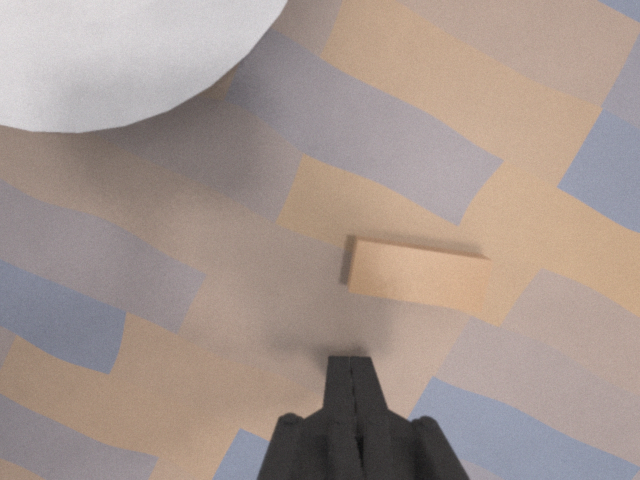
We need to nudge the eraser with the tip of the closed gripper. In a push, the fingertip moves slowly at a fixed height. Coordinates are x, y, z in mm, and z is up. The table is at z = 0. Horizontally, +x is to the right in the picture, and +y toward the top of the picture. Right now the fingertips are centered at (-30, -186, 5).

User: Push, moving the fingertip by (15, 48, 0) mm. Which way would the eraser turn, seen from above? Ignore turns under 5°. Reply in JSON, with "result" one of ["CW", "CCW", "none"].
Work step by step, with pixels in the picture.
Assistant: The push goes from (349, 373) to (389, 260).
In the picture, it goes mostly up.
The center of mass is at (417, 272).
The push's line passes left of the center of mass.
Pushing up, left of the center of mass, turns it clockwise.
Answer: {"result": "CW"}
